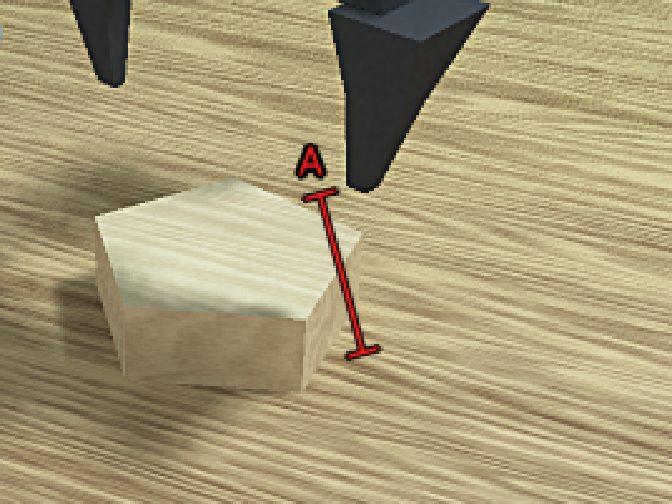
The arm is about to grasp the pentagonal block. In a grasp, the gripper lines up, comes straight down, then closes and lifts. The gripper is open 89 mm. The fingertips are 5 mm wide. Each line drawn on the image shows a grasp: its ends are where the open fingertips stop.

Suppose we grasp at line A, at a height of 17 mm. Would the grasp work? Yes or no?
No
